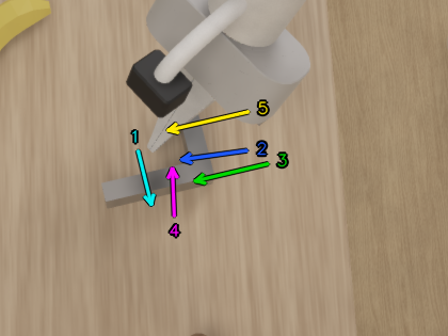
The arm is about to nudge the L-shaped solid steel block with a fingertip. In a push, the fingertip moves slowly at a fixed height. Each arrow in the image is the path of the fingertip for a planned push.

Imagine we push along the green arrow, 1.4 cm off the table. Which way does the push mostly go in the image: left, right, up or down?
left

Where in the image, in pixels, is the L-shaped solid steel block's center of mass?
(171, 161)

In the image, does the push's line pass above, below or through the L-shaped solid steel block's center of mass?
Below it

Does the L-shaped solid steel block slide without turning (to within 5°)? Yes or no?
No
